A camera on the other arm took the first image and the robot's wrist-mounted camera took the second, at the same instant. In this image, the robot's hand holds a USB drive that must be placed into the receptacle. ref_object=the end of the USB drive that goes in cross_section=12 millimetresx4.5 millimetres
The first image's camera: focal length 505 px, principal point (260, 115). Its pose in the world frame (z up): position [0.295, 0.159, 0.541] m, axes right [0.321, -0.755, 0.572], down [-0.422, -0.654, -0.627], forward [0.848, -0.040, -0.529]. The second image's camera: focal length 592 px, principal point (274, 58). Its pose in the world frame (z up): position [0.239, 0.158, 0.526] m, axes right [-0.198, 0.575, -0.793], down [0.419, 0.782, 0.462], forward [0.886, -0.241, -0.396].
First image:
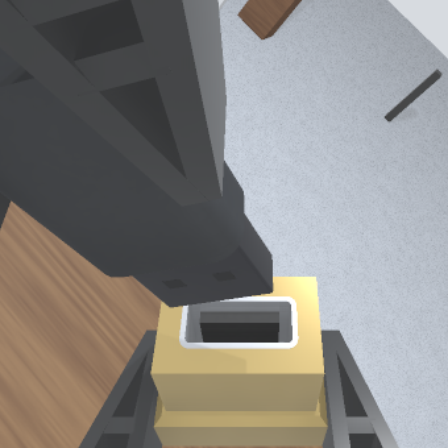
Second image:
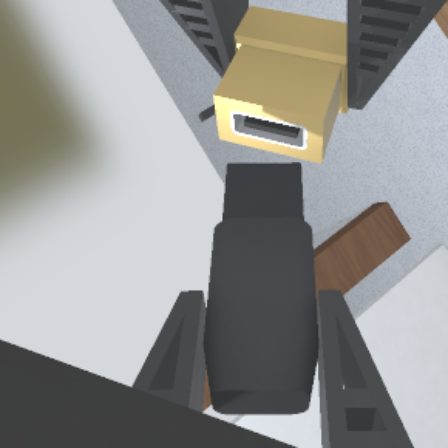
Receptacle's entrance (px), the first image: (239, 321)
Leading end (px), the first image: (221, 281)
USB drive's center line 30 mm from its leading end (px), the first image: (59, 103)
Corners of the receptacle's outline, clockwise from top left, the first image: (188, 301), (291, 301), (292, 343), (184, 343)
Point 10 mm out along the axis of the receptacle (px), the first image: (236, 279)
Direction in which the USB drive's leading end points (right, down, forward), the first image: [0.31, 0.63, 0.71]
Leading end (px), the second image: (264, 171)
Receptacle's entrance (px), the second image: (268, 130)
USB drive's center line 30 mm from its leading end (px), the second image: (261, 359)
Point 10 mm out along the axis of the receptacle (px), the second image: (248, 176)
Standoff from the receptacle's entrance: 7.6 mm
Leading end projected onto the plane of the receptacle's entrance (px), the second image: (278, 136)
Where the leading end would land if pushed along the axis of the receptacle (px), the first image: (224, 312)
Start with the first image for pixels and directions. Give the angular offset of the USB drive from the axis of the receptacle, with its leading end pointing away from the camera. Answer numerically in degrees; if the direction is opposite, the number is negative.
2
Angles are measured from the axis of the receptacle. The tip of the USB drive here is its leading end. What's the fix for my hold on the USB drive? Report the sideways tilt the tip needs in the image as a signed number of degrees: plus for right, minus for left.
-18°
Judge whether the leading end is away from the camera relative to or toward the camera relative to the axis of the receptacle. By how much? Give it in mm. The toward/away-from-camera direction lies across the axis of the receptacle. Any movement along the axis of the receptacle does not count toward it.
Away, 1.3 mm
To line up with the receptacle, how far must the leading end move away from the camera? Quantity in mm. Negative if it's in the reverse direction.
-1.3
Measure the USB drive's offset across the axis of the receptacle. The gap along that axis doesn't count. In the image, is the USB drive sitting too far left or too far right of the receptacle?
Left
